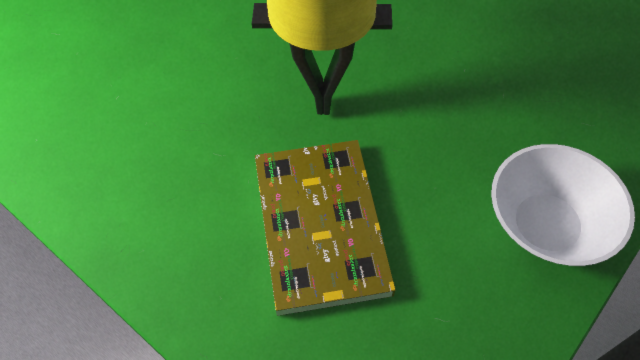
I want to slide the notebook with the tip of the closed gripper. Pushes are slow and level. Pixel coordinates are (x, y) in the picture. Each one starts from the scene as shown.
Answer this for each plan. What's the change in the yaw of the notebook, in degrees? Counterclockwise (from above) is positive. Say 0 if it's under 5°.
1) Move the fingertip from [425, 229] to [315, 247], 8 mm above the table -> -28
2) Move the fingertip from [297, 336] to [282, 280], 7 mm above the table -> -13
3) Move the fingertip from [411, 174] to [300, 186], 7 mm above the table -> 33
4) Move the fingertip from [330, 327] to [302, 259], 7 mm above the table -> -14
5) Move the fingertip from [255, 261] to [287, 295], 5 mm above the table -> 12
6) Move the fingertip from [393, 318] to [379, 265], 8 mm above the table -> 11
